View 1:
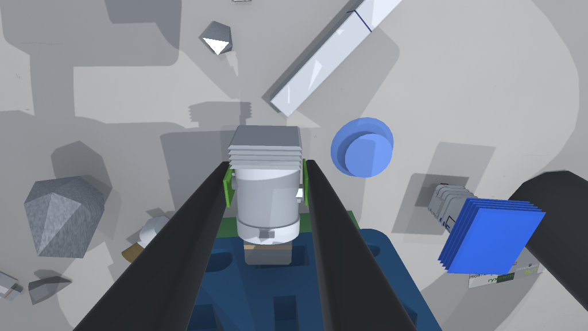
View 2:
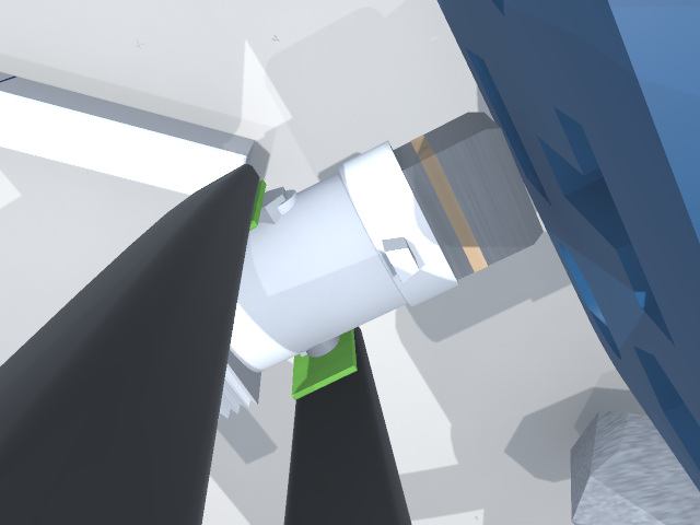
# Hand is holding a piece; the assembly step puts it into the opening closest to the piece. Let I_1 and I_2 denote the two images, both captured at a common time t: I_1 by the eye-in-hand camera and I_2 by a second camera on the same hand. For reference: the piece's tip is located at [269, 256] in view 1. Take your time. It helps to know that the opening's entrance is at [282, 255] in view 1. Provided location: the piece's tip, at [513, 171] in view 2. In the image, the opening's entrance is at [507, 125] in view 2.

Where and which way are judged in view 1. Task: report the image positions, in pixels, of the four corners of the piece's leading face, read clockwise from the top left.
[250, 249], [288, 249], [288, 264], [247, 264]
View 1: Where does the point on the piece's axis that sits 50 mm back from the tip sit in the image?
[267, 178]
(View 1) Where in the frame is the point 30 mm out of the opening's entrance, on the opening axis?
[280, 211]
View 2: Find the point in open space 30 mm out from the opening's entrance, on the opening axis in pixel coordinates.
[363, 202]
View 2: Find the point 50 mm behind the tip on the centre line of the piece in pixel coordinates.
[275, 287]
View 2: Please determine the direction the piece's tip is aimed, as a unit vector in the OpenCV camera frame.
[0.89, -0.43, -0.16]
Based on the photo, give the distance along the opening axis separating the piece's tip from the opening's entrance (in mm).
3 mm
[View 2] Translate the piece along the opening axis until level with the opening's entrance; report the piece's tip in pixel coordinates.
[528, 164]
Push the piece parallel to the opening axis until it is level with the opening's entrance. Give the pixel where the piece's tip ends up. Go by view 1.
[269, 260]
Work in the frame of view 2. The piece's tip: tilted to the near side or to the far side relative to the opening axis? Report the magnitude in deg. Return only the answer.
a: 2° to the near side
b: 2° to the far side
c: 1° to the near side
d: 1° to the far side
b
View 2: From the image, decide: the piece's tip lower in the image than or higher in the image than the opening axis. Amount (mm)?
lower, 8 mm
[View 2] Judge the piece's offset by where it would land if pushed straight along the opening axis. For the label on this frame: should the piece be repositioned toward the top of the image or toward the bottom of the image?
Top
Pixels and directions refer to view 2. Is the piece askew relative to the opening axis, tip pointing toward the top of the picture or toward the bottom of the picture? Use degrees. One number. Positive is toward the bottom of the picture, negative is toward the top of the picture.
1
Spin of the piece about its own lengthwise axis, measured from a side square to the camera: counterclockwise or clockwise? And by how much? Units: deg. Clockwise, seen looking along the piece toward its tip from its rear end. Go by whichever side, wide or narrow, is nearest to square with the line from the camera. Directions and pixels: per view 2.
clockwise, 25°
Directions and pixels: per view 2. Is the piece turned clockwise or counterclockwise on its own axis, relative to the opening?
clockwise
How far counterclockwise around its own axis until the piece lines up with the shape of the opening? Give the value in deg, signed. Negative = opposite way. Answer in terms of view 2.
3
